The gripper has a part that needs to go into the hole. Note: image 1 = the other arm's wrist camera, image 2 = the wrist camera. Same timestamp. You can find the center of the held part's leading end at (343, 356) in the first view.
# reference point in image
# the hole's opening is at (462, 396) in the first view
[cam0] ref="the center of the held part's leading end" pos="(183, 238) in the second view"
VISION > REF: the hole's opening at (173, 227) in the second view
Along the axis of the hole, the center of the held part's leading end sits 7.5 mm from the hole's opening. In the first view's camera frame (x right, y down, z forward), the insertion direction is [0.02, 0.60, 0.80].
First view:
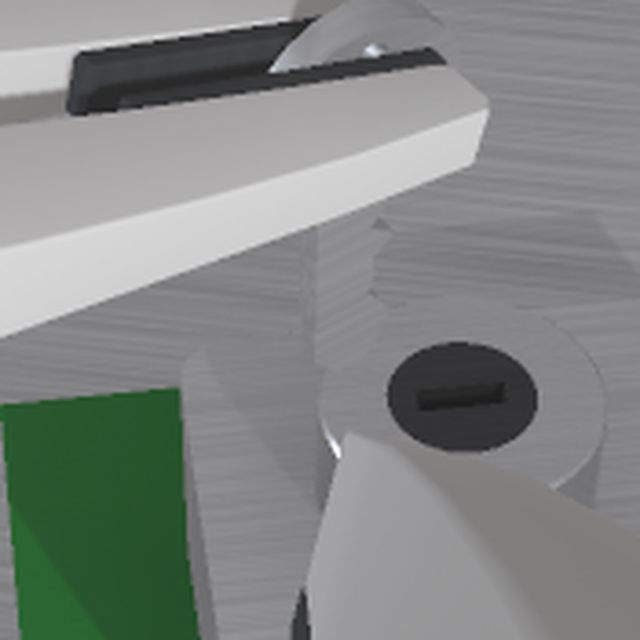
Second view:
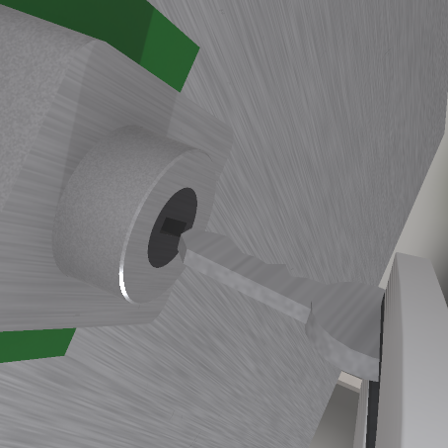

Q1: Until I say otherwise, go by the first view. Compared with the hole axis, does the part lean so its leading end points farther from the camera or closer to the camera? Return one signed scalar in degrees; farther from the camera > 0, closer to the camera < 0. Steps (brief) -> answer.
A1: Leading end at (343, 356)
30 mm back along its center line: (353, 121)
If it were straight, that would be at (351, 106)
The difference has a component of 13.7 px closer to the camera
At about 8.03 px/mm, that's 13.7 / 8.03 = 1.7 mm
Its back end leans asin(1.7 / 30) = 3° that way, so its leading end points farther from the camera
Answer: 3
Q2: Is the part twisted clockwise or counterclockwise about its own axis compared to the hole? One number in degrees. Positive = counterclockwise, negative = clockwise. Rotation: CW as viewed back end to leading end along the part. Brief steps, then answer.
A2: Across its leading end, its midline runs from (332, 362) to (355, 350)
Matched to the hole, that would run from (330, 357) to (357, 355)
So it's rolled about 26° counterclockwise
Answer: 26
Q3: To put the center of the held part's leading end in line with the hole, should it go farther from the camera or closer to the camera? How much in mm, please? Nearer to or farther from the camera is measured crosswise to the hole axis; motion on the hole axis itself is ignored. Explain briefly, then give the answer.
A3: The first view: leading end at (343, 356), hole at (462, 396)
The second view: leading end at (183, 238), hole at (173, 227)
Let g be the gap along the axis, d the offset away from the first view's camera, and s the offset to the right in the first view
s ≈ -11.3 mm
In the first view it looks 2.9 mm out along the axis: 0.68 g + 0.73 d + 0.03 s = 2.9
In the second view it looks 0.9 mm across the axis (down is positive): -0.99 d + 0.15 s = 0.9
Solving: g = 7.6 mm, d = -2.6 mm
Answer: farther, 2.6 mm
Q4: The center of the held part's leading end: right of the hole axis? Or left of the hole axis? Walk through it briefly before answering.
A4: Leading end at (343, 356), hole at (462, 396)
Gap along the axis ≈ 7.5 mm
Pushed straight in, it lands at (342, 410)
Its miss has a component of 119.0 px left
Scale that way ≈ 10.52 px/mm
Offset = 119.0 / 10.52 = 11.3 mm
Answer: left
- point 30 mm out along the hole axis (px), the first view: (483, 159)
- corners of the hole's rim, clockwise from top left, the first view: (414, 390), (504, 381), (509, 402), (419, 412)
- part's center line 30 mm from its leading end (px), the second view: (359, 323)
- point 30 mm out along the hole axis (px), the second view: (334, 292)
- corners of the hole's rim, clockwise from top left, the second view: (165, 216), (186, 222), (180, 237), (159, 232)
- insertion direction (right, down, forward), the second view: [-0.92, -0.33, 0.19]
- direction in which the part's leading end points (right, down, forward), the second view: [-0.90, -0.38, 0.20]
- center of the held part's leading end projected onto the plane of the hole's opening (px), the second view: (141, 221)
